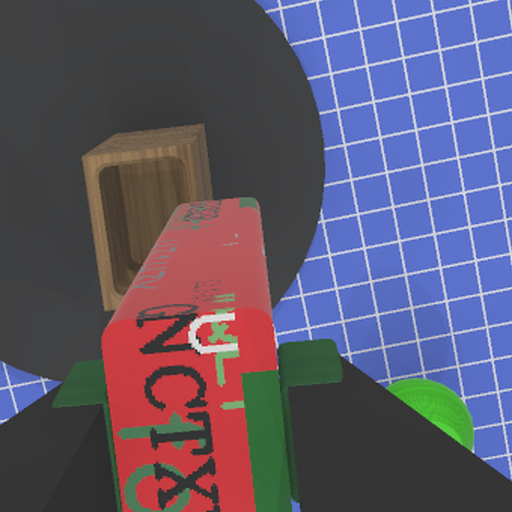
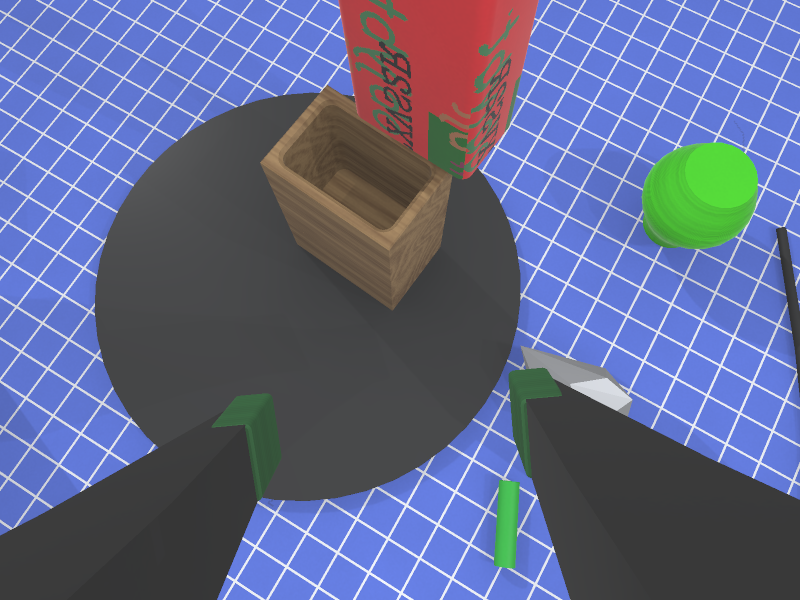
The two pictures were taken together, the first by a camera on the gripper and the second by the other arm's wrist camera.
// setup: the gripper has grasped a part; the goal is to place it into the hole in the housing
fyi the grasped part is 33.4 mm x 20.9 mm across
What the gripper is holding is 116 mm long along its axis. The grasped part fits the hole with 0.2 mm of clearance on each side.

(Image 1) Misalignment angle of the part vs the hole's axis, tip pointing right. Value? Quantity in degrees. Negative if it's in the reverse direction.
0
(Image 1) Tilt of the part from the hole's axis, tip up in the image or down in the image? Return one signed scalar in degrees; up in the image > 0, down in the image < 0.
-3
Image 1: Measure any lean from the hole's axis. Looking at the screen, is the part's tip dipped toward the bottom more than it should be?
Yes
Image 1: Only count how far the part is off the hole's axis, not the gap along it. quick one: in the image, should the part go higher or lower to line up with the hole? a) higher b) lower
a
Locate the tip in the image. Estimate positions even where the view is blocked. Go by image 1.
[222, 267]
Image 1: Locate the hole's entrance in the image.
[147, 229]
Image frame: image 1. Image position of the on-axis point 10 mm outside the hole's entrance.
[142, 237]
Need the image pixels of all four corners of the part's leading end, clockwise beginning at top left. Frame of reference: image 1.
[172, 204], [258, 195], [272, 329], [188, 337]
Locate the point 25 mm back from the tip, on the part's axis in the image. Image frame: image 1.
[220, 289]
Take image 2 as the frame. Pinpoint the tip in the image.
[432, 116]
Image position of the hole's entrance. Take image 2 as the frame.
[356, 163]
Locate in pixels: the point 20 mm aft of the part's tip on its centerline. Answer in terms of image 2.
[434, 61]
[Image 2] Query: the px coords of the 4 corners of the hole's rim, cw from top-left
[329, 98], [436, 168], [386, 232], [277, 159]
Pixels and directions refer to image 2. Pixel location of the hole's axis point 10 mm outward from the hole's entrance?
[353, 143]
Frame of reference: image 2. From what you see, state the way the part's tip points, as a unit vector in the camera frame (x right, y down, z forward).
[0.03, 0.30, 0.95]
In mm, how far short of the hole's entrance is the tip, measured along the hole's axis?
7 mm
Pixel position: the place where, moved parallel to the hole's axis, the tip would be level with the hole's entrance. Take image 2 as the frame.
[431, 131]
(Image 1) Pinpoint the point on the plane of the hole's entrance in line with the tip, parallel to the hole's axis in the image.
[223, 260]
